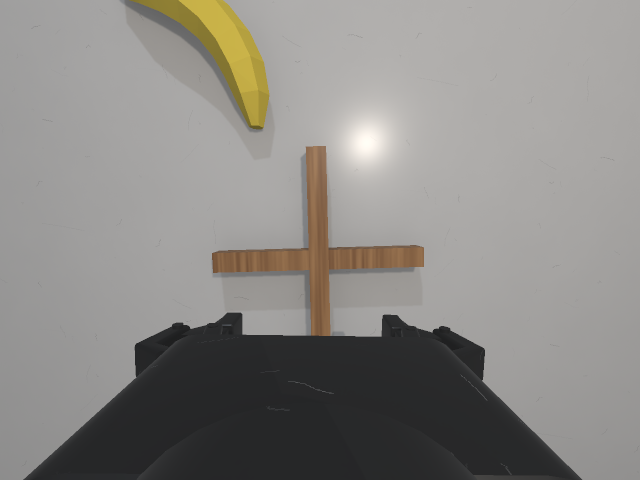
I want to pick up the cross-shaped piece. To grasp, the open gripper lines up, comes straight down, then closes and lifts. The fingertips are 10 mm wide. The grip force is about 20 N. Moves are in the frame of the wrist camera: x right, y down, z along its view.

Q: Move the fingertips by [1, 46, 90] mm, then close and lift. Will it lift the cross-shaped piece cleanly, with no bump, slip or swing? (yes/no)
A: yes

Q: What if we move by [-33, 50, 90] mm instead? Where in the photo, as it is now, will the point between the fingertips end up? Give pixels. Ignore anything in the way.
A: [275, 354]

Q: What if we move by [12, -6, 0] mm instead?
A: [335, 314]

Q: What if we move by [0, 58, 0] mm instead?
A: [312, 440]
